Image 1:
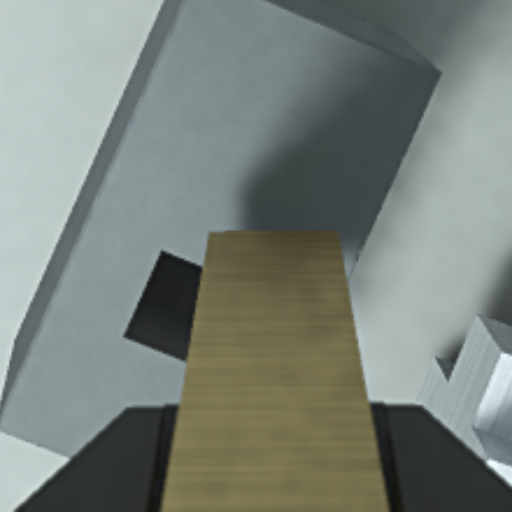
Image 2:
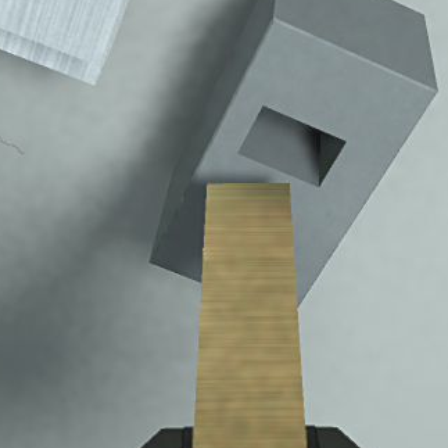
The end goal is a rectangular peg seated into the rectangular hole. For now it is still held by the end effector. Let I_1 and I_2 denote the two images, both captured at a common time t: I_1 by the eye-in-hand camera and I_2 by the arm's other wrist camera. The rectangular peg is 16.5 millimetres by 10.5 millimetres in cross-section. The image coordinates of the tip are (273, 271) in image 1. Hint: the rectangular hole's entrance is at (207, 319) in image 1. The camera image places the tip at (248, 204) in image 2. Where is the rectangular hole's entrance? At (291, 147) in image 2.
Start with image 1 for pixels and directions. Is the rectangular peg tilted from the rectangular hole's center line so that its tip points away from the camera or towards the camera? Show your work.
Tip at (273, 271)
50 mm back along its center line: (274, 403)
If it were straight, that would be at (316, 420)
The difference has a component of 24.7 px towards the camera
At about 9.92 px/mm, that's 24.7 / 9.92 = 2.5 mm
Its tail end leans asin(2.5 / 50) = 3° that way, so its tip points away from the camera
Final answer: Away
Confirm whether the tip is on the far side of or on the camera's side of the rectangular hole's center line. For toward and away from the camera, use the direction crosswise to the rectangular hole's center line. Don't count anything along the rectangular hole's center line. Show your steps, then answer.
Image 1: tip at (273, 271), rectangular hole at (207, 319)
Image 2: tip at (248, 204), rectangular hole at (291, 147)
Let g be the gap along the axis, d the offset away from image 1's camera, and s the offset to the right in image 1
s ≈ 9.8 mm
In image 1 it looks -4.8 mm out along the axis: 0.32 g + 0.95 d - 0.07 s = -4.8
In image 2 it looks 12.1 mm out along the axis: 0.53 g - 0.82 d + 0.19 s = 12.1
Solving: g = 8.3 mm, d = -7.1 mm
Final answer: Camera's side
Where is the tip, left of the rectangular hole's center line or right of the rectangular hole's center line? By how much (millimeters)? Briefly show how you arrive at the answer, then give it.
Tip at (273, 271), rectangular hole at (207, 319)
Gap along the axis ≈ 8.2 mm
Pushed straight in, it lands at (268, 253)
Its miss has a component of 73.5 px right
Scale that way ≈ 7.53 px/mm
Offset = 73.5 / 7.53 = 9.8 mm
Final answer: Right, 9.8 mm
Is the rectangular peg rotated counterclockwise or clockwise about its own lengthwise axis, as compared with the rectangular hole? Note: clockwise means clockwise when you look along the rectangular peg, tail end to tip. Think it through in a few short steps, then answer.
Across its tip, its midline runs from (209, 271) to (338, 270)
Matched to the rectangular hole, that would run from (214, 245) to (332, 296)
So it's rolled about 24° counterclockwise
Final answer: Counterclockwise
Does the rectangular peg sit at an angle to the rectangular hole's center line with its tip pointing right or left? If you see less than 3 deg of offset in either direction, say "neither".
Right
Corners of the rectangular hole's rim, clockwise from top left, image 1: (161, 249), (290, 302), (252, 388), (122, 337)
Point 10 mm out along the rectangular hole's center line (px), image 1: (210, 344)
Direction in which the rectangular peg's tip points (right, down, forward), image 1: [-0.01, -0.06, 1.00]
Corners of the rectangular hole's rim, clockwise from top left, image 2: (262, 105), (347, 141), (319, 187), (237, 153)
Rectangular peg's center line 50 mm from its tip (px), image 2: (249, 394)
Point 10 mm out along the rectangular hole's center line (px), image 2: (289, 174)
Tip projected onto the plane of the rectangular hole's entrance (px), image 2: (251, 181)
